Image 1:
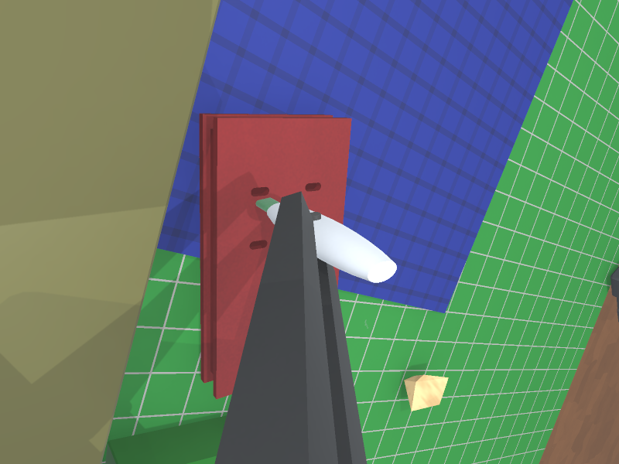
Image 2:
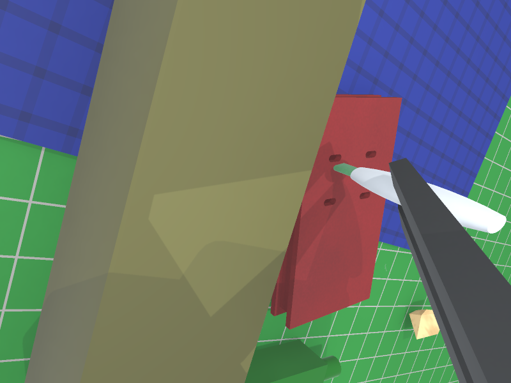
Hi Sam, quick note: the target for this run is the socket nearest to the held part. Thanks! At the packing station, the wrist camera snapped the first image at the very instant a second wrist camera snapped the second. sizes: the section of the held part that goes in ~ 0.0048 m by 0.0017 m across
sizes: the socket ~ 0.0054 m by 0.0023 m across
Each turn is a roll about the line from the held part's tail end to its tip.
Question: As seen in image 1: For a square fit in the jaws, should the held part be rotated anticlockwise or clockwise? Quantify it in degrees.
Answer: anticlockwise, 19°

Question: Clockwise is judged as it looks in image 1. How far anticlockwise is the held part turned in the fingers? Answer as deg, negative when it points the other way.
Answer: -19

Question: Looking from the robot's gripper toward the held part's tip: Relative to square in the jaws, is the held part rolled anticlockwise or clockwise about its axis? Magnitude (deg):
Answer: clockwise, 19°

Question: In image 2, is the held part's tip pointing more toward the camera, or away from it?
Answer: away

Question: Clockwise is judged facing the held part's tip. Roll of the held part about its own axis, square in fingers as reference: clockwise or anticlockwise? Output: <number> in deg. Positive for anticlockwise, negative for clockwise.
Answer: 19

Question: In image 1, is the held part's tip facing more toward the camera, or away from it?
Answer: away
